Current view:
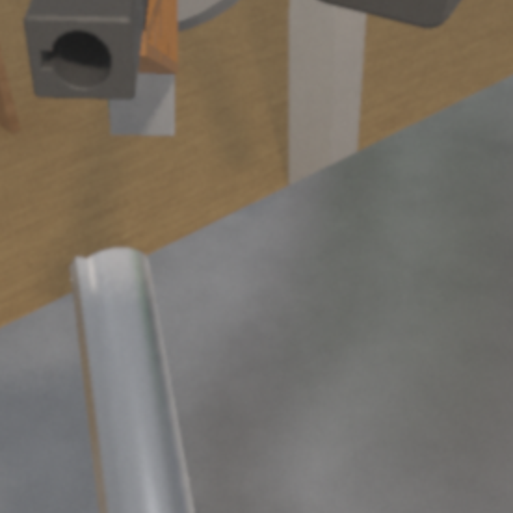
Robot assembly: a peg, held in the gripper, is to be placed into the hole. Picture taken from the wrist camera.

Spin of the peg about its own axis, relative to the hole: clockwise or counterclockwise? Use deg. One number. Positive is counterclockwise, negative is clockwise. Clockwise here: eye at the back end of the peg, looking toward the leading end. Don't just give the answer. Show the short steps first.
Across its leading end, its midline runs from (78, 262) to (150, 271)
Matched to the hole, that would run from (75, 272) to (154, 262)
So it's rolled about 26° clockwise
Answer: -26
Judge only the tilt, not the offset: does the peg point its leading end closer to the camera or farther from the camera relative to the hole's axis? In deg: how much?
closer, 13°
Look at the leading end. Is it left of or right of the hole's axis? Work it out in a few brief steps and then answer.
Leading end at (115, 267), hole at (81, 60)
Gap along the axis ≈ 30.6 mm
Pushed straight in, it lands at (131, 131)
Its miss has a component of 61.9 px right
Scale that way ≈ 6.96 px/mm
Offset = 61.9 / 6.96 = 8.9 mm
Answer: right
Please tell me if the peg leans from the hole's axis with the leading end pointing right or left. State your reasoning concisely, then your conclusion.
Leading end at (115, 267)
20 mm back along its center line: (139, 422)
If it were straight, that would be at (99, 399)
The difference has a component of 46.9 px right
At about 9.53 px/mm, that's 46.9 / 9.53 = 4.9 mm
Its back end leans asin(4.9 / 20) = 14° that way, so its leading end points left
Answer: left
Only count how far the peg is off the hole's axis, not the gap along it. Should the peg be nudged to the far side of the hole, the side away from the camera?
No
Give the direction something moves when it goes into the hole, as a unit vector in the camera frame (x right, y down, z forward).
[0.00, -0.71, 0.71]
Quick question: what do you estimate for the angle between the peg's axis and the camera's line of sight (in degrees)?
58°
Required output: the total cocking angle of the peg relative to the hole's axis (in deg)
19°
